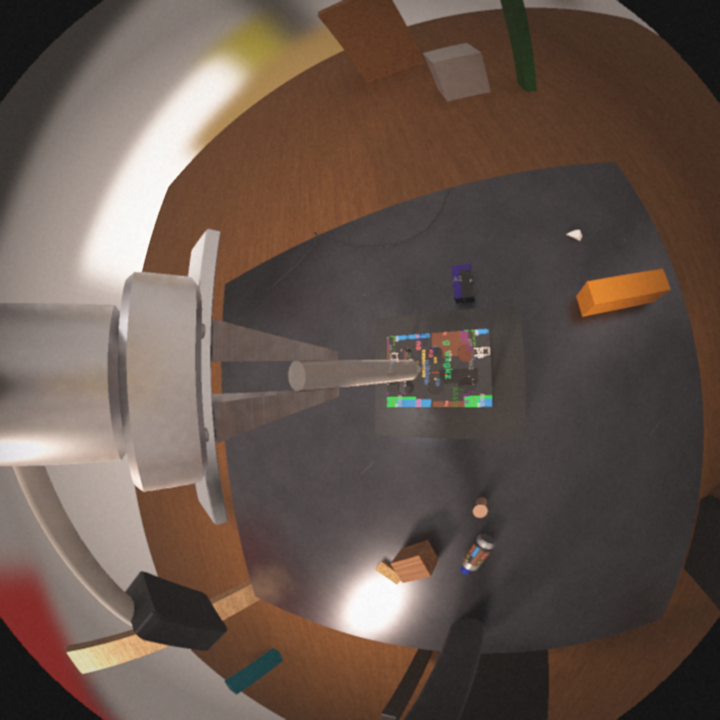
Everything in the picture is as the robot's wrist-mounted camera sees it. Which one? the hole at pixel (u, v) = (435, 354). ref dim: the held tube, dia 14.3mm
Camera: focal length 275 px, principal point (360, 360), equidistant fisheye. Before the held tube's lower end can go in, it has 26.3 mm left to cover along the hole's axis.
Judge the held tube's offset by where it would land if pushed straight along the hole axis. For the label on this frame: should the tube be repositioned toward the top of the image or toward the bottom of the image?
Top

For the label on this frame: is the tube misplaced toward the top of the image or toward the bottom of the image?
Bottom

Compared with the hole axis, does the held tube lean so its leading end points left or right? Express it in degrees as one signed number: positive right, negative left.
+16

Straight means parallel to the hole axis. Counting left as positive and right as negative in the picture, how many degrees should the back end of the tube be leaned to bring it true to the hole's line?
-16°

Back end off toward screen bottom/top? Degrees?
Toward screen bottom, 6°

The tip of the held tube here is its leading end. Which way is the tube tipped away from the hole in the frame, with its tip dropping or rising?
rising

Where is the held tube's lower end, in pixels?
(418, 369)

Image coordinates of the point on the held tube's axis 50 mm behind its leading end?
(378, 371)

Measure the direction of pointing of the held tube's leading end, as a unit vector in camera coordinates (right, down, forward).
[0.68, 0.00, 0.74]

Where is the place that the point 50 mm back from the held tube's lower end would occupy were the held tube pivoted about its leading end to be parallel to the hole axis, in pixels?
(397, 361)

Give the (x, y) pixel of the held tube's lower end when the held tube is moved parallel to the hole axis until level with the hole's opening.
(426, 371)
